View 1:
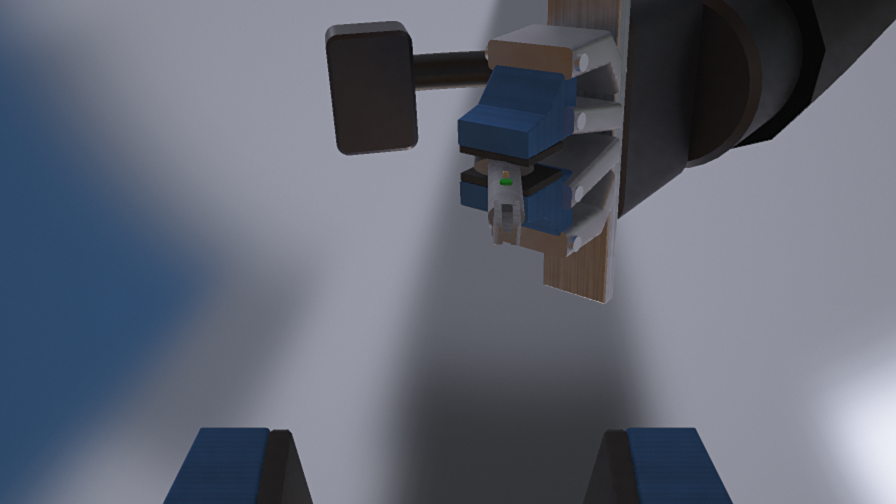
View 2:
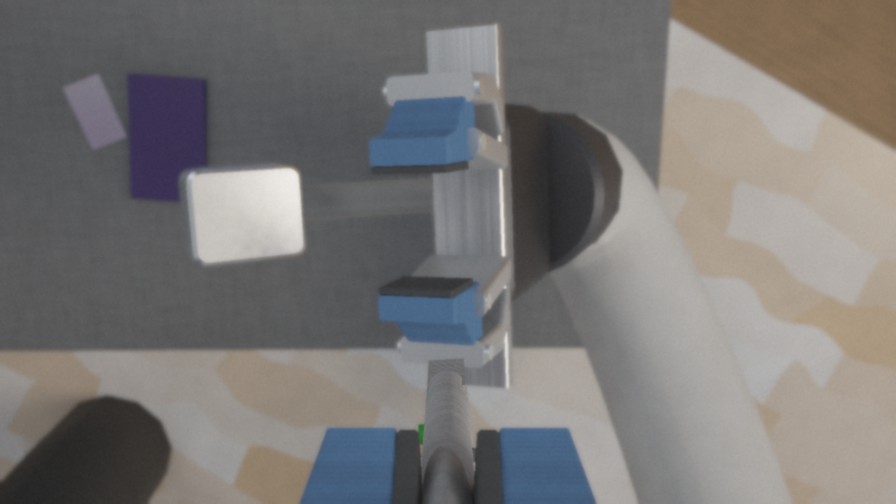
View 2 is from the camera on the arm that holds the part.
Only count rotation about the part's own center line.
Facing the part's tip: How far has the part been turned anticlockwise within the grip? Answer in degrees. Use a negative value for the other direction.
-4

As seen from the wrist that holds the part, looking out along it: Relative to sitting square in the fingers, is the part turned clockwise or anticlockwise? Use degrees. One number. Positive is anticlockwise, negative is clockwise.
+4
